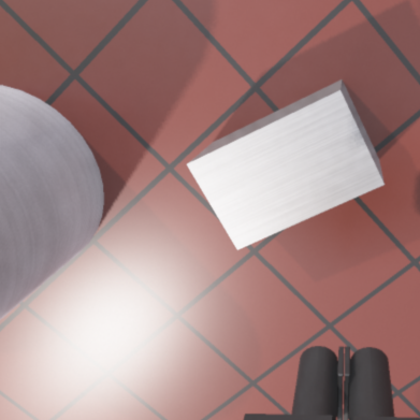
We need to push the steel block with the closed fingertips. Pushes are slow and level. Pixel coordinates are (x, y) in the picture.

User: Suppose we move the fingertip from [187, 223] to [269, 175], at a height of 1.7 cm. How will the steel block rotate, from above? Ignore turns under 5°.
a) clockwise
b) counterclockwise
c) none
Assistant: c
